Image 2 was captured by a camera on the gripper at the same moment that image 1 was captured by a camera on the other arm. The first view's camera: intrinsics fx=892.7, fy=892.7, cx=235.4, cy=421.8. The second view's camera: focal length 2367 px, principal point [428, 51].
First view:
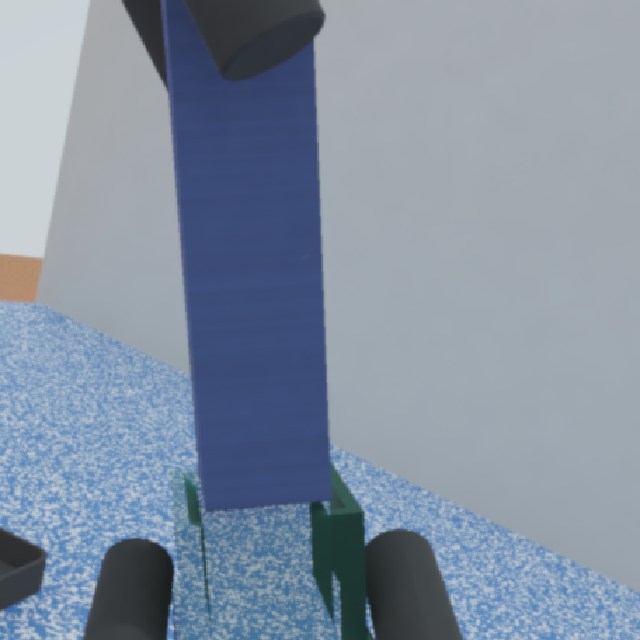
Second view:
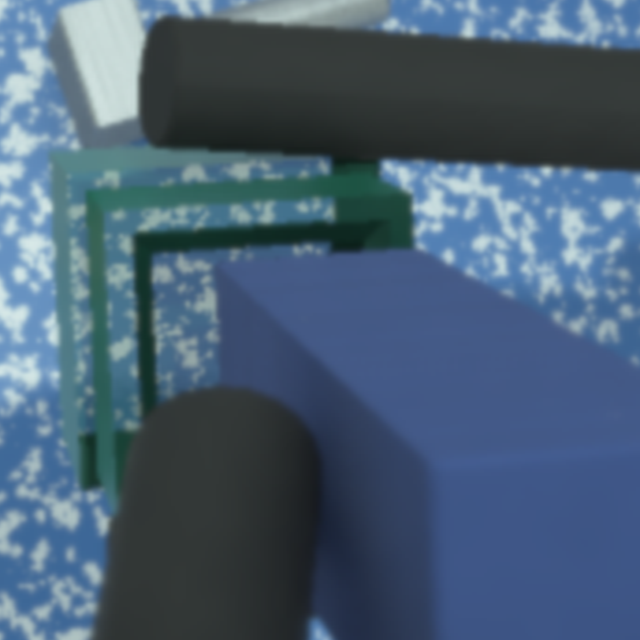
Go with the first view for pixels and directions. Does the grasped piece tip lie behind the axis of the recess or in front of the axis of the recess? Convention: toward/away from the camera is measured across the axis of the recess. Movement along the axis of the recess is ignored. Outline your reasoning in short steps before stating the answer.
The first view: leading end at [261, 486], recess at [258, 489]
The second view: leading end at [321, 357], recess at [266, 357]
Let g be the gap along the axis, d the offset away from the first view's camera, and s the offset to the right in the first view
s ≈ 0.4 mm
In the first view it looks 0.4 mm out along the axis: 0.94 g + 0.34 d = 0.4
In the second view it looks 3.1 mm out along the axis: 0.22 g - 0.7 d - 0.68 s = 3.1
Solving: g = 1.9 mm, d = -4.2 mm
So: In front

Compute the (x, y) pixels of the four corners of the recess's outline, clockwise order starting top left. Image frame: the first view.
[195, 475], [307, 465], [329, 504], [202, 516]

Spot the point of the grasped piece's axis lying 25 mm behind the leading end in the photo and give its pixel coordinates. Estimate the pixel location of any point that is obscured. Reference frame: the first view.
[250, 313]

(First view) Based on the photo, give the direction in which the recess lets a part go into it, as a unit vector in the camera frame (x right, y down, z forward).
[0.06, 0.96, 0.26]

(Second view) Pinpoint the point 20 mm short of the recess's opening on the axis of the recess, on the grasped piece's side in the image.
[307, 400]

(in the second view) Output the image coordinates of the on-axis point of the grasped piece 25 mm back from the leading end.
[381, 413]

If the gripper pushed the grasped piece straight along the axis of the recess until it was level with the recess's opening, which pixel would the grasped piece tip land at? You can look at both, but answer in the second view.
[317, 354]

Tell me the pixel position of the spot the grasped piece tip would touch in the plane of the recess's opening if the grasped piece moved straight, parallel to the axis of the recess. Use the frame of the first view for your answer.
[261, 499]

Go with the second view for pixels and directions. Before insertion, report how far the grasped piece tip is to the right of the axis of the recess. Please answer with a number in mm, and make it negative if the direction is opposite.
4.3

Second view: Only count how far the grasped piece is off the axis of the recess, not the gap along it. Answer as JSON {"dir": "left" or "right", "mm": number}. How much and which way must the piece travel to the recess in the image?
{"dir": "left", "mm": 4.3}
